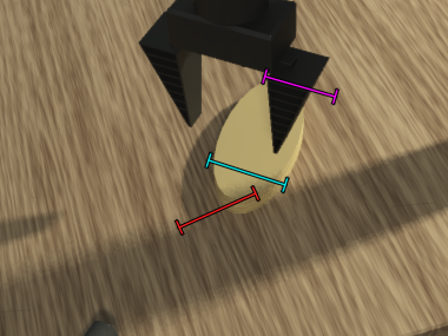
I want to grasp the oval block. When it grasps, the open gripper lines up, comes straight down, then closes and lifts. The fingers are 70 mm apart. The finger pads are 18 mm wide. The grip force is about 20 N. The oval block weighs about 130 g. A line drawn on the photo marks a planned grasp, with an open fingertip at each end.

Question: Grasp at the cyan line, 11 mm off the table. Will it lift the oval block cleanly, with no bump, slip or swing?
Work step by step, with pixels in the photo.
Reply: Open fingertips: [208, 160] and [285, 184]
Way in: clear.
The fingers overlap it by 7 mm from their tips.
Width at the pads: 61 mm
Once gripped, the pads press on it about 10° from head-on.
Weight: about 130 g
Center of mass: [260, 142], 38 mm horizontally from the middle of where it's gripped
The pads can hold that.
Answer: Yes.
